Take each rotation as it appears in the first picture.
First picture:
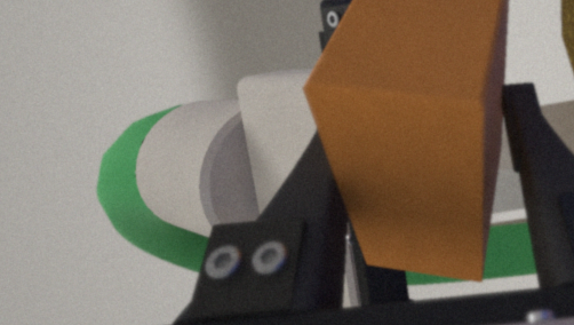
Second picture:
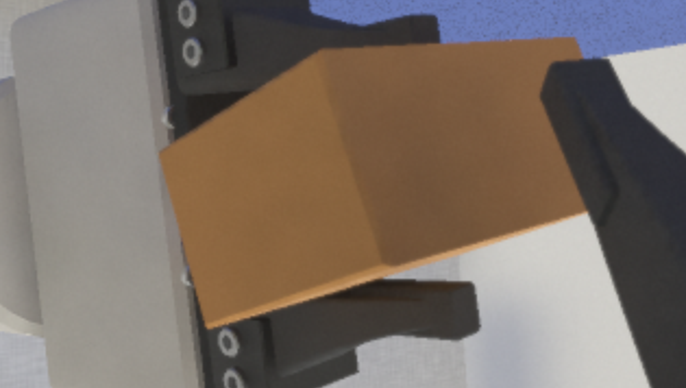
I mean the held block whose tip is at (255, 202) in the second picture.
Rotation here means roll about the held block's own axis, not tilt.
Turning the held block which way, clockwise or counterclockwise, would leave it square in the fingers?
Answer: counterclockwise
